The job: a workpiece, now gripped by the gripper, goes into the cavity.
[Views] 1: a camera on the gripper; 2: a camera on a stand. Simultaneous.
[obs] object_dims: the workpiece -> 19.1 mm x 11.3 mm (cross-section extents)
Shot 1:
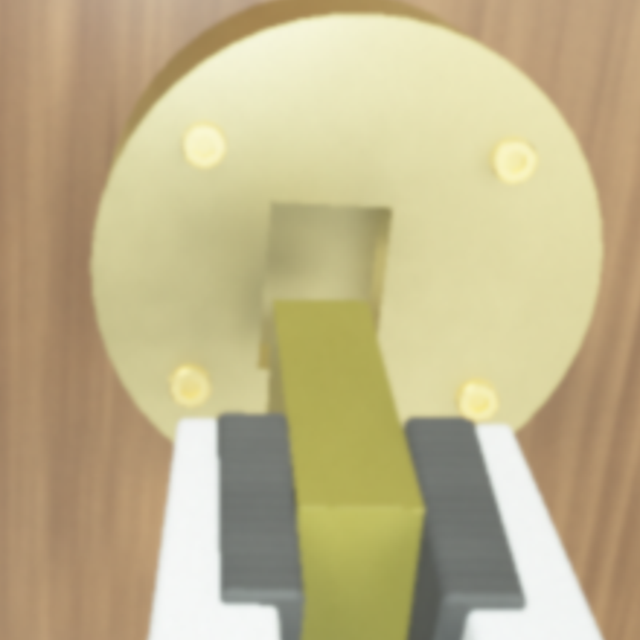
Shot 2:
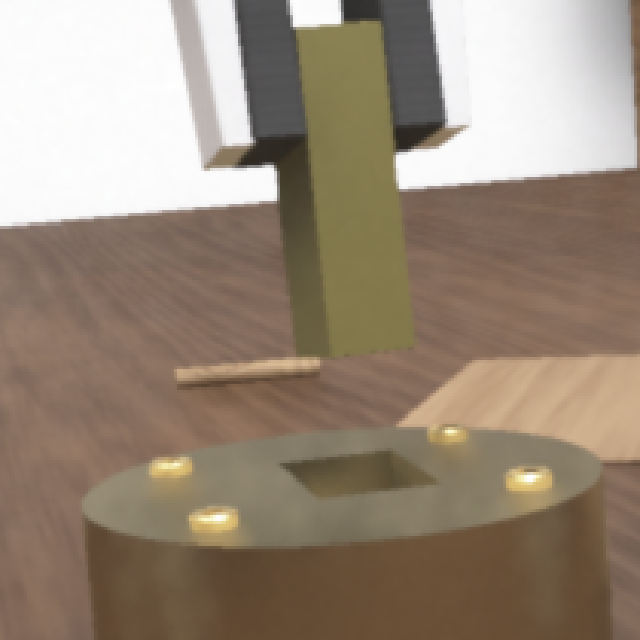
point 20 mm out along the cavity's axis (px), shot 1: (339, 346)
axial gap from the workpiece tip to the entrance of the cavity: 15 mm
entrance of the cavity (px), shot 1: (323, 290)
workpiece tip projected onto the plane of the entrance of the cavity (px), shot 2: (362, 464)
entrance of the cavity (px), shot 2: (356, 473)
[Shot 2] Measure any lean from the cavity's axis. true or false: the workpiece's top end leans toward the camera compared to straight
false
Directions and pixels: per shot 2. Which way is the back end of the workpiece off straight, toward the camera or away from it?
Away from the camera, by 7°.
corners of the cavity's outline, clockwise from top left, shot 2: (278, 463), (391, 449), (441, 483), (318, 499)
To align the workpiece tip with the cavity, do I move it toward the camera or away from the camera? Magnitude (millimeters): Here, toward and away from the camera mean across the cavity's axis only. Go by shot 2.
5 mm toward
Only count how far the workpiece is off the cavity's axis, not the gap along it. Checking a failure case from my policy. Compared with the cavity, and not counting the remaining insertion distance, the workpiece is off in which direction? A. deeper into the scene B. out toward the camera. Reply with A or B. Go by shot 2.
A
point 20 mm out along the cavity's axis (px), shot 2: (345, 322)
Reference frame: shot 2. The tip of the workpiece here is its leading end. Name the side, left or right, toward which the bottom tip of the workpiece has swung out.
right
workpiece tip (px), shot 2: (354, 352)
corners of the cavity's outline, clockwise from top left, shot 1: (270, 201), (393, 207), (373, 375), (257, 369)
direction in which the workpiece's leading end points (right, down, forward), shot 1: [0.01, -0.48, 0.88]
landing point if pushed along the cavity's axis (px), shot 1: (304, 325)
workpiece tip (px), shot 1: (314, 368)
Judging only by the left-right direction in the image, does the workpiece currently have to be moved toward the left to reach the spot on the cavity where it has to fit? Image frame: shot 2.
Yes
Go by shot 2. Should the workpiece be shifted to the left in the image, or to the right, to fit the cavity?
It should be shifted to the left.
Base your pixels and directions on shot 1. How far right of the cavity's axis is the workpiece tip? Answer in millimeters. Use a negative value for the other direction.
-4
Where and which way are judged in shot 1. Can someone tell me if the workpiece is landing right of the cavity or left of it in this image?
It's landing left of it.
